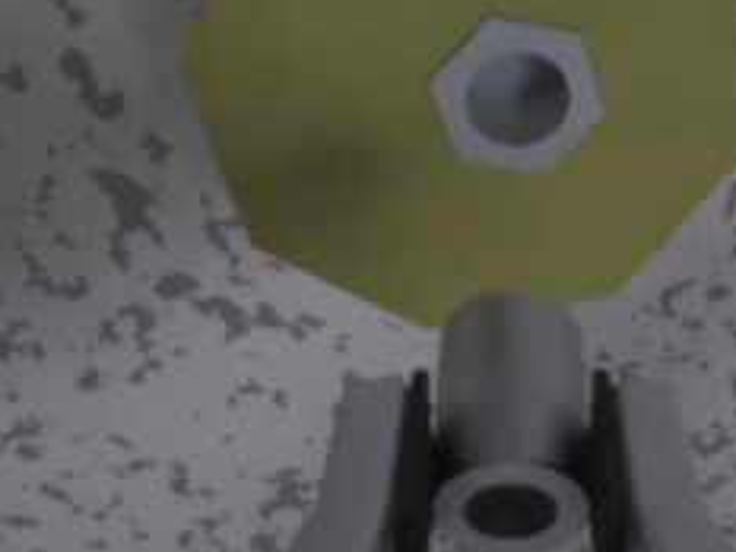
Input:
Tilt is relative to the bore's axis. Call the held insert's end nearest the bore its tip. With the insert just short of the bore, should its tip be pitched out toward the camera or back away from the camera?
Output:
Back away from the camera
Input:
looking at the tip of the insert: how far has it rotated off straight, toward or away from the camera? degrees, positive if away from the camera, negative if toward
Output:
-4°
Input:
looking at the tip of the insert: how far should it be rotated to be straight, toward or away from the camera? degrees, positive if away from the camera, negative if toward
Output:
+4°
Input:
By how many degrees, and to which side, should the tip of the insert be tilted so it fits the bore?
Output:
4° to the left
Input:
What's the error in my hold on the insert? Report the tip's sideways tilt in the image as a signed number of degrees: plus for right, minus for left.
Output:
4°
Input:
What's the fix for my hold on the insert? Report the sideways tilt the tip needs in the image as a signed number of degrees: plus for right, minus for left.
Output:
-4°
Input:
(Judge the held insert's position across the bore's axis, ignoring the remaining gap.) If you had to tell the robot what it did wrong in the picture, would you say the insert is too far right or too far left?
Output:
I'd say it's too far left.
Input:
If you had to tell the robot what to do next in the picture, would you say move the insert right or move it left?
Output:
I'd say move it right.
